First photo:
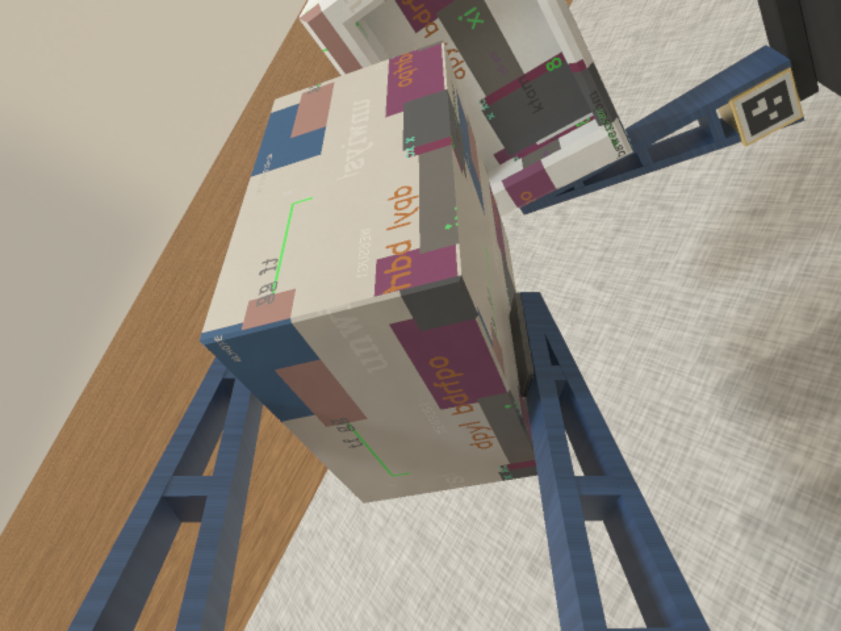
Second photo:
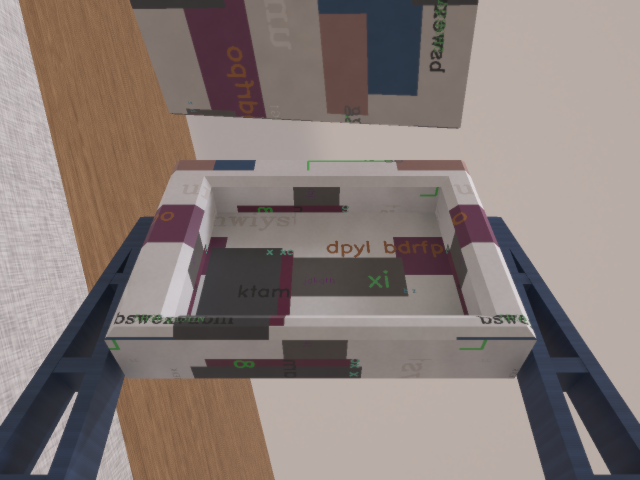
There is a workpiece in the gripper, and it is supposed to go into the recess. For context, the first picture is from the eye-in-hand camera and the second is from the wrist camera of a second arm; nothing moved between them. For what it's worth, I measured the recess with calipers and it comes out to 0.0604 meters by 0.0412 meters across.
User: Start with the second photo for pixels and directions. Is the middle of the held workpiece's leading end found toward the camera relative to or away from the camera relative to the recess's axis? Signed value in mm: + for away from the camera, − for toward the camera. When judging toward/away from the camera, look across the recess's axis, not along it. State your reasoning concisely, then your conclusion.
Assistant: The second photo: leading end at (327, 77), recess at (327, 235)
The first photo: leading end at (404, 176), recess at (483, 81)
Let g be the gap along the axis, d the offset away from the second photo's camera, and s the offset to the right in the second photo
s ≈ -0.4 mm
In the second photo it looks 35.7 mm out along the axis: 0.72 g + 0.69 d = 35.7
In the first photo it looks -21.7 mm across the axis (right is positive): -0.91 d - 0.4 s = -21.7
Solving: g = 26.6 mm, d = 24.0 mm
Final answer: +24.0
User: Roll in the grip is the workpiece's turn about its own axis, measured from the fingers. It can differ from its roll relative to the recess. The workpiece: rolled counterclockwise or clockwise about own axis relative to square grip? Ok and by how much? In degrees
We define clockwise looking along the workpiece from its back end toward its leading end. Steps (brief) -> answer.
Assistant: Across its leading end, its midline runs from (211, 74) to (460, 80)
Square in the fingers, that would run from (235, 55) to (448, 104)
So it's rolled about 21° counterclockwise
Final answer: Counterclockwise, 21°
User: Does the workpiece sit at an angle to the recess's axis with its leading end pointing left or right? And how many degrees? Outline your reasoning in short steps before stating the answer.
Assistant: Leading end at (327, 77)
10 mm back along its center line: (323, 31)
If it were straight, that would be at (327, 31)
The difference has a component of 4.2 px left
At about 4.77 px/mm, that's 4.2 / 4.77 = 0.9 mm
Its back end leans asin(0.9 / 10) = 5° that way, so its leading end points right
Final answer: Right, 5°
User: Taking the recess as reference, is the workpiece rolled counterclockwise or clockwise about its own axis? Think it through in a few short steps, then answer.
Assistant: Across its leading end, its midline runs from (211, 74) to (460, 80)
Matched to the recess, that would run from (202, 87) to (457, 65)
So it's rolled about 14° clockwise
Final answer: Clockwise
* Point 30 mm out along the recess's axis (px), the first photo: (488, 136)
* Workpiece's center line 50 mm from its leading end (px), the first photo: (401, 329)
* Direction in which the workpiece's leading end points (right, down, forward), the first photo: [-0.01, -0.74, 0.67]
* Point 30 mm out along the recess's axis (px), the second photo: (329, 116)
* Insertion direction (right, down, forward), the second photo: [0.00, 0.73, 0.69]
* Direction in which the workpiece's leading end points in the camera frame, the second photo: [0.09, 0.72, 0.69]
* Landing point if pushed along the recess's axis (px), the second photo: (326, 173)
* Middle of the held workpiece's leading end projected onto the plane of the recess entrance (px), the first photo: (410, 126)
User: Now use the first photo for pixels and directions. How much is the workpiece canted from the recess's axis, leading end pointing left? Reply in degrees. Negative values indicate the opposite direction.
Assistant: +3
